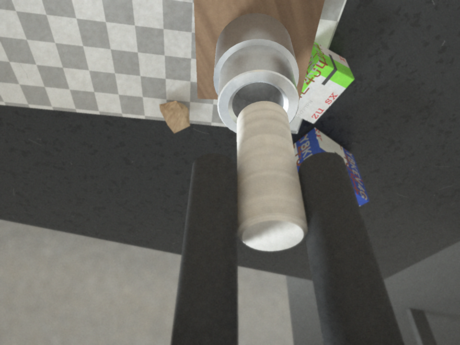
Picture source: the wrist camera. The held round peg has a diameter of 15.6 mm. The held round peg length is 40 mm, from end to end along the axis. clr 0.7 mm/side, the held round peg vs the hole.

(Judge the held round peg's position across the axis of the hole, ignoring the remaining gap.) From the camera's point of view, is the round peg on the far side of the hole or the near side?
The near side

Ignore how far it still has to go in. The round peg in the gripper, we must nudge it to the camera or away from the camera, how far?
Away from the camera, 1 mm.

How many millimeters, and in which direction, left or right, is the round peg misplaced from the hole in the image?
1 mm, right

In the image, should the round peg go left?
Yes
